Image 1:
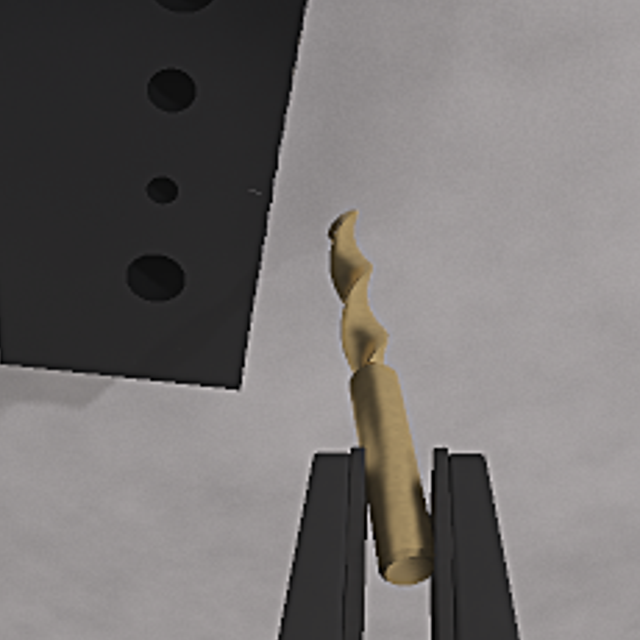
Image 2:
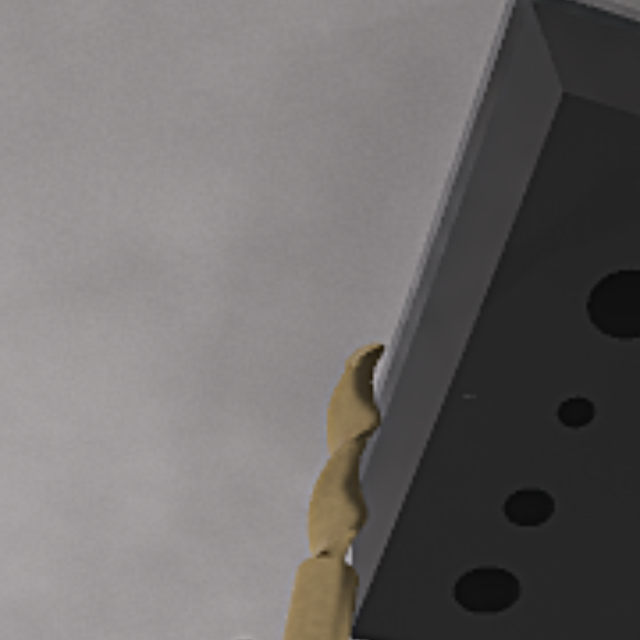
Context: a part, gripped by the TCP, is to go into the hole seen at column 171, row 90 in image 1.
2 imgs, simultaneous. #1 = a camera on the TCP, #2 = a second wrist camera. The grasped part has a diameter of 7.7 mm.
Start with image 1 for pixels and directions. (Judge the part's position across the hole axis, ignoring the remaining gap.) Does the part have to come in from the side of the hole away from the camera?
Yes

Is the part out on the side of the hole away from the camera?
Yes

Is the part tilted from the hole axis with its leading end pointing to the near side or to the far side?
far side

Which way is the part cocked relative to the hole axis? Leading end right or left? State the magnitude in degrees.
left, 4.3°

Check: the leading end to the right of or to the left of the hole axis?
right

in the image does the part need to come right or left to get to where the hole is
left

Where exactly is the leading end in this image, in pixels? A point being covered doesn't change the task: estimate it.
(342, 224)

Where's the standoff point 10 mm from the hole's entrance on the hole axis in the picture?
(164, 116)

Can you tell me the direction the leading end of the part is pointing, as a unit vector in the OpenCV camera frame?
[-0.11, -0.72, 0.69]

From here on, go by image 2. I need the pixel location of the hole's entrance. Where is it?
(529, 507)

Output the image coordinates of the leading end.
(364, 357)

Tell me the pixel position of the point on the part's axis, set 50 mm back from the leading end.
(321, 609)

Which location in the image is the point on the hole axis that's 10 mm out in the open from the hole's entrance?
(534, 550)

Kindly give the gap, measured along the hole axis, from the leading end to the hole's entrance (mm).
1.5 mm

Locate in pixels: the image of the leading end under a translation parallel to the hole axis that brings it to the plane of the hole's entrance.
(364, 351)

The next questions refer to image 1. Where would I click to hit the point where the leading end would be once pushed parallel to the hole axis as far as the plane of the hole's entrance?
(342, 219)
